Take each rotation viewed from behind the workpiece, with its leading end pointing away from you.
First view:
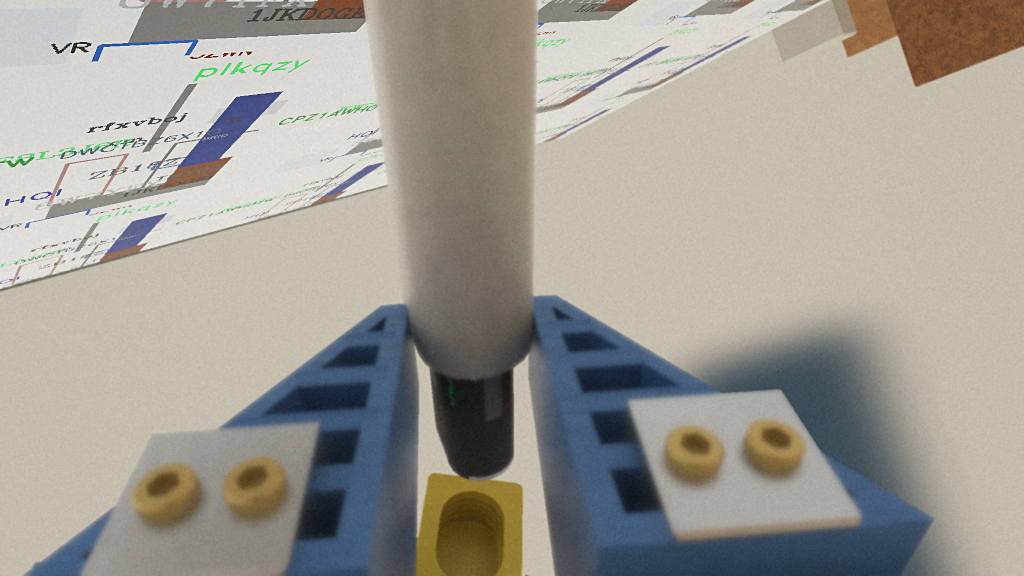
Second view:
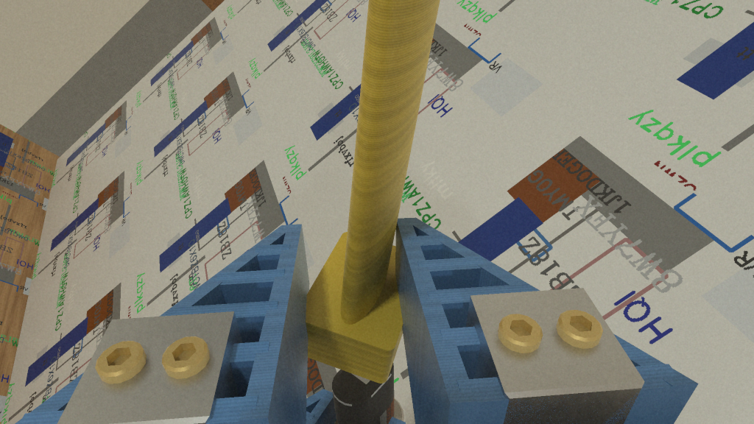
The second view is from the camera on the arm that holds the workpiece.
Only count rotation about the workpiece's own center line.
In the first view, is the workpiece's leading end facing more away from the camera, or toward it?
toward

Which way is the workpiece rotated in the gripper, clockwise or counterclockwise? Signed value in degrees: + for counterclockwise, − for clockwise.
-23
